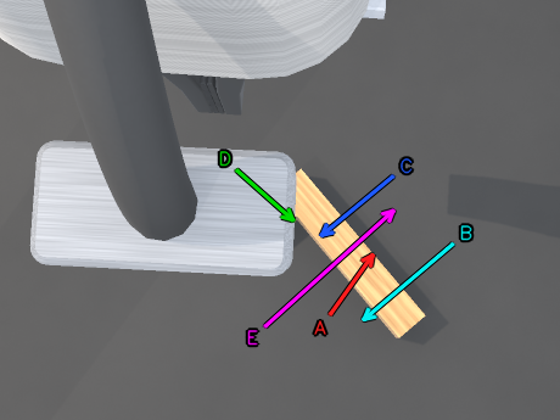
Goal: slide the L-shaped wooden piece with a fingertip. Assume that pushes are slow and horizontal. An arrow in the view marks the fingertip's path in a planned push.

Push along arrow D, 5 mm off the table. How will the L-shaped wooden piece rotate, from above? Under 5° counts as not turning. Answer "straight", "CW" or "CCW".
straight
